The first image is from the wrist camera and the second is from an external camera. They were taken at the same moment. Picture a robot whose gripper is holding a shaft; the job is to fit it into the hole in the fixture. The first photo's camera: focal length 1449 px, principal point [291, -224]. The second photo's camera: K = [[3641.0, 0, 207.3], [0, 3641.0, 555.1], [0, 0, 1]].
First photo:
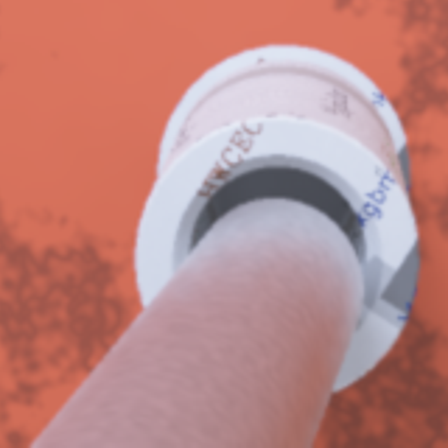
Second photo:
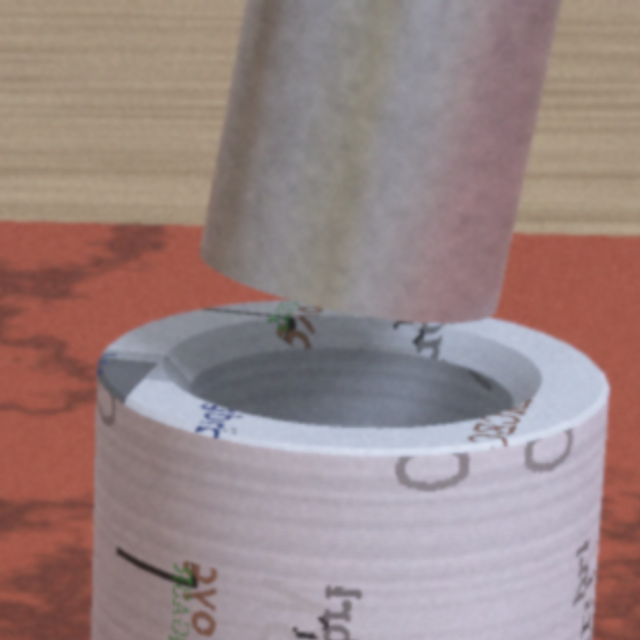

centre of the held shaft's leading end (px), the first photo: [277, 286]
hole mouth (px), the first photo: [277, 260]
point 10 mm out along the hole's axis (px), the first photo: [275, 284]
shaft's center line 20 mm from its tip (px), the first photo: [245, 340]
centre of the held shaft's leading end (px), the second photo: [348, 279]
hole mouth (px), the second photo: [352, 369]
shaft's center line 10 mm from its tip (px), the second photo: [374, 146]
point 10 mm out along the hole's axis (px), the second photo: [358, 237]
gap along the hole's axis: 6.5 mm
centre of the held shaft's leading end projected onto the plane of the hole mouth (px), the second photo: [344, 364]
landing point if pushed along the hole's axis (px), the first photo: [278, 270]

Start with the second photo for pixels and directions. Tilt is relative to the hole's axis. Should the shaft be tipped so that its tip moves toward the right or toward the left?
Its tip should move toward the right.

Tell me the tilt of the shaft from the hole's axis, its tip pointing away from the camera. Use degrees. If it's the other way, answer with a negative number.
-3.3

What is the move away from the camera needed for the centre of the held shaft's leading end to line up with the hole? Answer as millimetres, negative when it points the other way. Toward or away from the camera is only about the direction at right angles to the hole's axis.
-1.2

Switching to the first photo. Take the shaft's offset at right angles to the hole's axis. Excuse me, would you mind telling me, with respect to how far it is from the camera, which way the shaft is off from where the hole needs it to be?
Too far from the camera

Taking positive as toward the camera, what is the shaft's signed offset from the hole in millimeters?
-1.3 mm

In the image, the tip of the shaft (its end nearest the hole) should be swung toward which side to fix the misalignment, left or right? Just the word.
left

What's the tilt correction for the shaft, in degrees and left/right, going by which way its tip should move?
9.1° left
